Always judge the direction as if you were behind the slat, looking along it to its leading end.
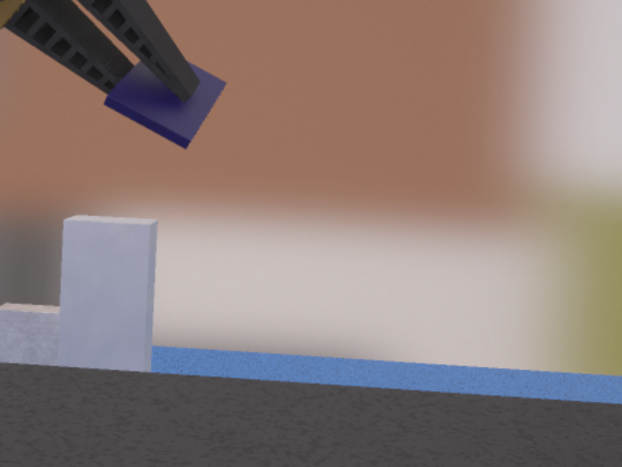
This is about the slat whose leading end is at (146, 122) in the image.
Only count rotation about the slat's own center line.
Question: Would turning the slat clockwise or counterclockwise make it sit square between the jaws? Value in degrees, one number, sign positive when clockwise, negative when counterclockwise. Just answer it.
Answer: -18
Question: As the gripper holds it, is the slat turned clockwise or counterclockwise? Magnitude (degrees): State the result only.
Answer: clockwise, 18 degrees
